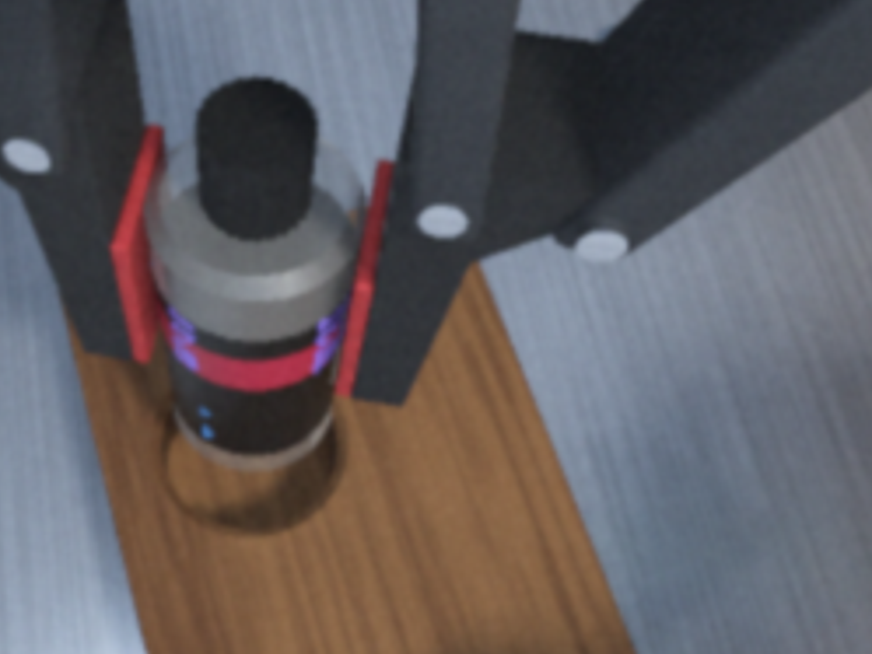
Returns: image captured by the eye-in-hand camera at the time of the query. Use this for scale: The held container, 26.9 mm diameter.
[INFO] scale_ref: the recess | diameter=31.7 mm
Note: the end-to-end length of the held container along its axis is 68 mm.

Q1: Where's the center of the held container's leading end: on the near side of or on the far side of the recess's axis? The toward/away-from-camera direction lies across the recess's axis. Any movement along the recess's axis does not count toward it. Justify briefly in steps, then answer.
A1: Leading end at (253, 403), recess at (249, 440)
Gap along the axis ≈ 8.0 mm
Pushed straight in, it lands at (252, 419)
Its miss has a component of 21.2 px to the far side
Scale that way ≈ 5.24 px/mm
Offset = 21.2 / 5.24 = 4.0 mm
=> far side
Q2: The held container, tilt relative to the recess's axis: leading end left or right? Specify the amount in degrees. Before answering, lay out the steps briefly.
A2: Leading end at (253, 403)
50 mm back along its center line: (255, 224)
If it were straight, that would be at (259, 252)
The difference has a component of 5.3 px left
At about 8.11 px/mm, that's 5.3 / 8.11 = 0.7 mm
Its back end leans asin(0.7 / 50) = 1° that way, so its leading end points right
=> right, 1°
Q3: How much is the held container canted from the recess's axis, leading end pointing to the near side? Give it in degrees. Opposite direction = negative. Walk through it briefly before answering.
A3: If it were straight, the held container would be seen about 22° from end-on
It's seen about 26° from end-on
Its back end leans 26 - 22 = 4° to the far side, so its leading end points to the near side
=> 4
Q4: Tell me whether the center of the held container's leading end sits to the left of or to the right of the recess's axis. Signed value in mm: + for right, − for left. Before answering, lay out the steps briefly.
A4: Leading end at (253, 403), recess at (249, 440)
Gap along the axis ≈ 8.0 mm
Pushed straight in, it lands at (252, 419)
Its miss has a component of 1.7 px right
Scale that way ≈ 5.59 px/mm
Offset = 1.7 / 5.59 = 0.3 mm
=> 0.3
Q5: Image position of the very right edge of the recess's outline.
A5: (338, 444)
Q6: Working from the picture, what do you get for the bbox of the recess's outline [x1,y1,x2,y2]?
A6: [161, 360, 337, 526]
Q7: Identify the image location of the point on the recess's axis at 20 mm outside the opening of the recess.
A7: (251, 398)
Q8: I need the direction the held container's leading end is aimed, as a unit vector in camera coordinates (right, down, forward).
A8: [0.00, 0.40, 0.92]
